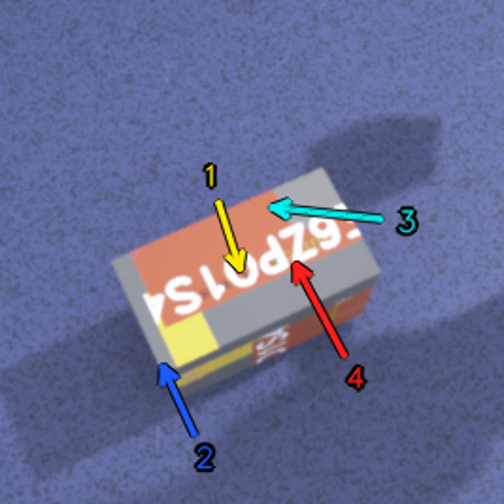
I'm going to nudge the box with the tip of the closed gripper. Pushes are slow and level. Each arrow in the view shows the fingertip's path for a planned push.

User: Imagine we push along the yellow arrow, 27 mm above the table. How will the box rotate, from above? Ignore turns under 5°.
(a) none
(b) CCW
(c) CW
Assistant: a
